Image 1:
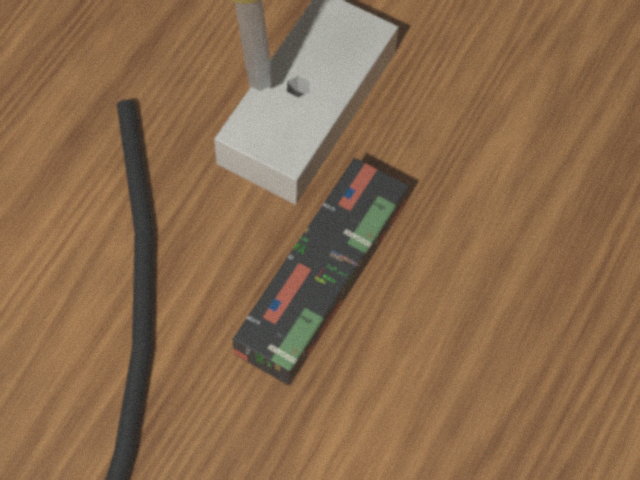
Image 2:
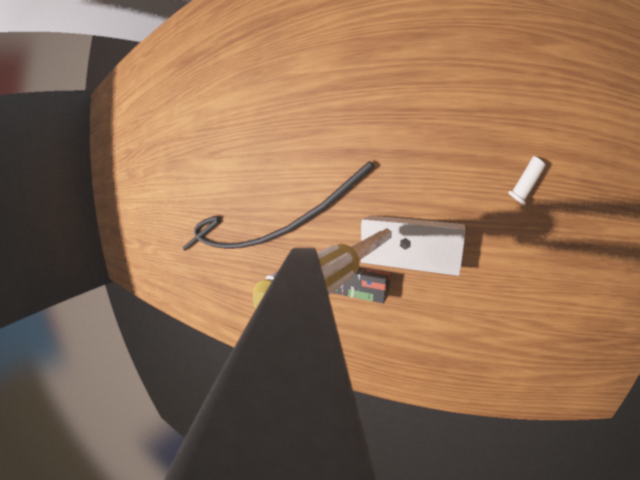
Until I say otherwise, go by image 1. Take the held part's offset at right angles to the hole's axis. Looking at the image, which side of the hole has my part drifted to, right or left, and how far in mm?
Left, 14 mm
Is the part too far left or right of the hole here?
left
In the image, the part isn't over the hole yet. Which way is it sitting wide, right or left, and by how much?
Left, 14 mm
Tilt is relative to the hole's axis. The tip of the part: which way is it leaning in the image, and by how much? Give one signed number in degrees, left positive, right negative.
-3.2°
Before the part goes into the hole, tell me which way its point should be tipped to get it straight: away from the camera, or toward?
Toward
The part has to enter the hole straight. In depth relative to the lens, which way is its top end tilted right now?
Toward the lens
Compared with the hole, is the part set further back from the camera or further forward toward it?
Further forward
